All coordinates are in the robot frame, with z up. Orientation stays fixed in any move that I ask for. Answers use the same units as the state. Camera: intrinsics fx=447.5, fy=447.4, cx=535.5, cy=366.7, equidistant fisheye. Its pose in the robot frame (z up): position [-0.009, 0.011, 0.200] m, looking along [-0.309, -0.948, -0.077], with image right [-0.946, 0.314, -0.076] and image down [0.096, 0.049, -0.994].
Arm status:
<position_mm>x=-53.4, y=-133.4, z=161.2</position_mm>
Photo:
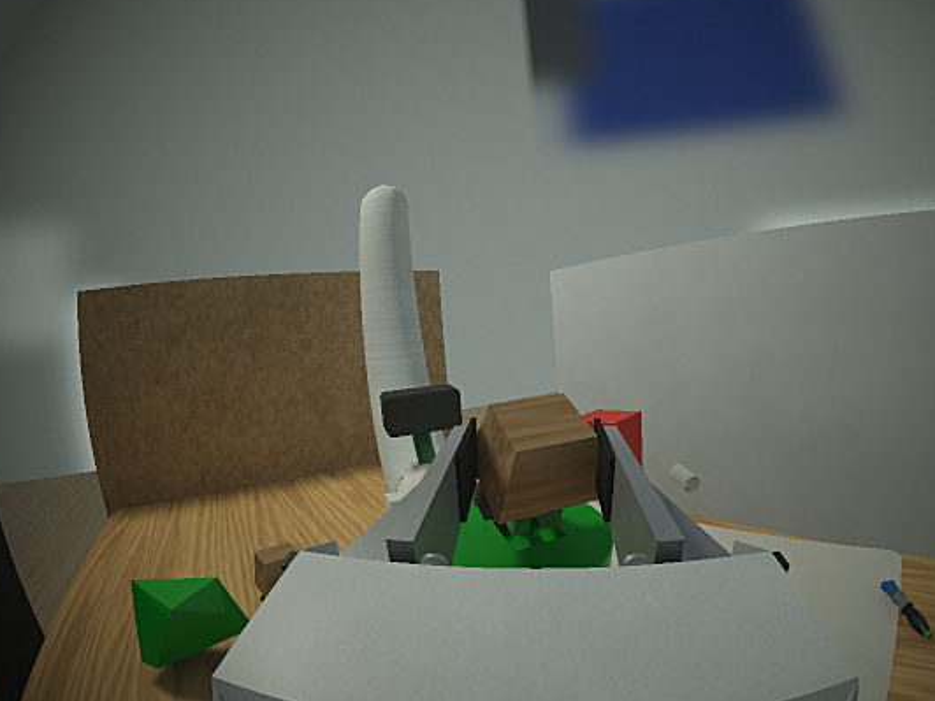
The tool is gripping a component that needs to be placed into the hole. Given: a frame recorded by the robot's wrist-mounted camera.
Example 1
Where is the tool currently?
x=-53.4, y=-133.4, z=161.2

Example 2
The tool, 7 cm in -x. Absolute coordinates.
x=-123.4, y=-133.4, z=161.2

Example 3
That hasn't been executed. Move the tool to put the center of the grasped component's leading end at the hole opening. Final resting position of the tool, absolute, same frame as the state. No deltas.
x=-53.4, y=-132.5, z=155.4
